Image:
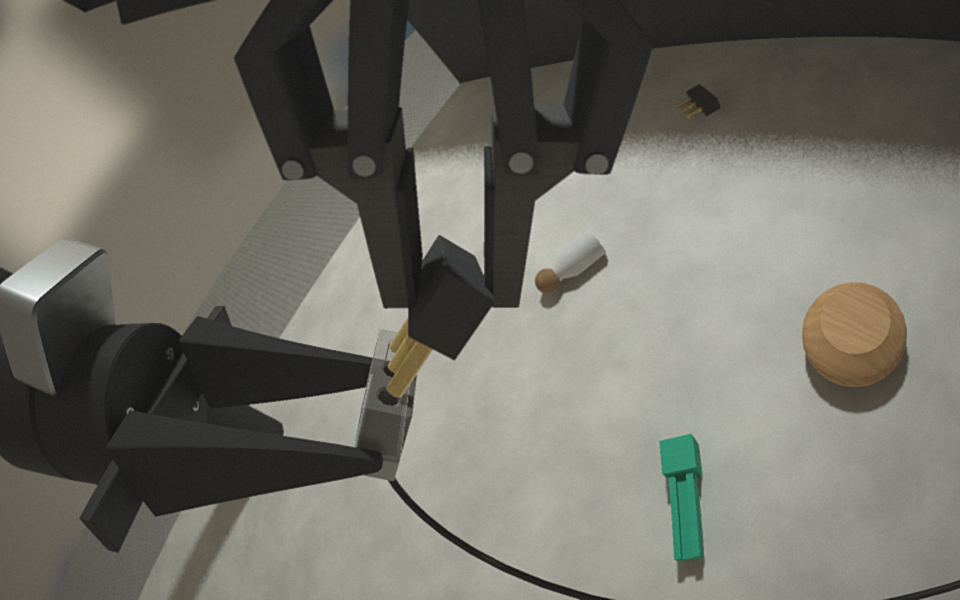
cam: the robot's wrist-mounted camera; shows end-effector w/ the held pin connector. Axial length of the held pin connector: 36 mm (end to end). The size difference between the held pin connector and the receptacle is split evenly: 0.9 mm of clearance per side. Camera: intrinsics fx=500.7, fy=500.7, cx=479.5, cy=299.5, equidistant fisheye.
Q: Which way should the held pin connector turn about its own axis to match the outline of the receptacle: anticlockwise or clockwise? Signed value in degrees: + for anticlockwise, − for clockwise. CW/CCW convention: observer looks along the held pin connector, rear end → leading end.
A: -1.3
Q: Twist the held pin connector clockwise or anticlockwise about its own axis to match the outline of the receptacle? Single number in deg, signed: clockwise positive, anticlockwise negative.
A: +1.3
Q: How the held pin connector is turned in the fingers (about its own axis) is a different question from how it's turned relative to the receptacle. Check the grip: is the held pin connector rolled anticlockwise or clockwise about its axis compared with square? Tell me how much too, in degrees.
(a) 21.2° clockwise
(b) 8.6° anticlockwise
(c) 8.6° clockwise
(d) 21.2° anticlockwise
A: b
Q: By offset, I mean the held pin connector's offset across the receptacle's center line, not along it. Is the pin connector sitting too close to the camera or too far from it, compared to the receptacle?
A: Too close
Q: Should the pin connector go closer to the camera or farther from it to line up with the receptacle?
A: Farther
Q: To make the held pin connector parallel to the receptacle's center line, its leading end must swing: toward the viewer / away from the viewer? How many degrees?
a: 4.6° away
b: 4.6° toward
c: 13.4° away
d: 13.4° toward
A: c
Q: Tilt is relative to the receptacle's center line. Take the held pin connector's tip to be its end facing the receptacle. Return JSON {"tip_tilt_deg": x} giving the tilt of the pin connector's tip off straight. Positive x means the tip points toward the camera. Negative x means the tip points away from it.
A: {"tip_tilt_deg": 13.4}
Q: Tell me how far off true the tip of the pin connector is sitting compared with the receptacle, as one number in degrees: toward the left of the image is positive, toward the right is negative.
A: 17.2°
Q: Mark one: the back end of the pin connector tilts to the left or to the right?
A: right
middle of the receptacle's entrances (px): (394, 369)
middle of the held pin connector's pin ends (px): (395, 369)
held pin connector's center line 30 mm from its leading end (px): (451, 282)
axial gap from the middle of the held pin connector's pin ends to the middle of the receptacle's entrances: 8 mm
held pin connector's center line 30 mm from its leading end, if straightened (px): (417, 278)
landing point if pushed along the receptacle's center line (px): (390, 388)
